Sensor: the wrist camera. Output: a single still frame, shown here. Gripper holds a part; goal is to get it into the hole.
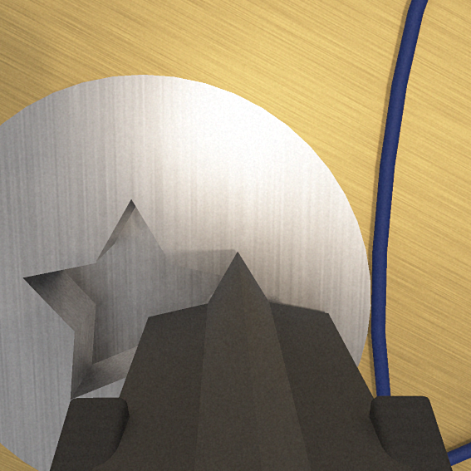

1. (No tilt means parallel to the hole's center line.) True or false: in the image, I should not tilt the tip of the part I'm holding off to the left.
True
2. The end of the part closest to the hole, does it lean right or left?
It leans left.
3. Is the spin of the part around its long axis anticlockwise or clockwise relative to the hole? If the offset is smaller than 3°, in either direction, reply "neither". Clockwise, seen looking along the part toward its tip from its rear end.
neither
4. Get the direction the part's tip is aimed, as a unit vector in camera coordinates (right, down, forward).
[-0.02, -0.19, 0.98]
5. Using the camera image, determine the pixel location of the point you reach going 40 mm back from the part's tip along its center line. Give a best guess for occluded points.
[245, 434]
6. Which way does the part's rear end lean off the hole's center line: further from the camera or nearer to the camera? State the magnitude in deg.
nearer, 1°
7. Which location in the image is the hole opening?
[134, 313]
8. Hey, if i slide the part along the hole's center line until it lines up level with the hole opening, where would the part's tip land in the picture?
[239, 339]
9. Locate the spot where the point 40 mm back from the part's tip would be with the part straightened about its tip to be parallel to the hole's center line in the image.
[236, 435]
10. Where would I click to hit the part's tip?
[239, 342]
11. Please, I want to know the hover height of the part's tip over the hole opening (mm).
2.1 mm
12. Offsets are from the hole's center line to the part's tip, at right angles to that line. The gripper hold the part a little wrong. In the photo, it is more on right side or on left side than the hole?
Right side
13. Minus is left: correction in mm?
-24.3 mm
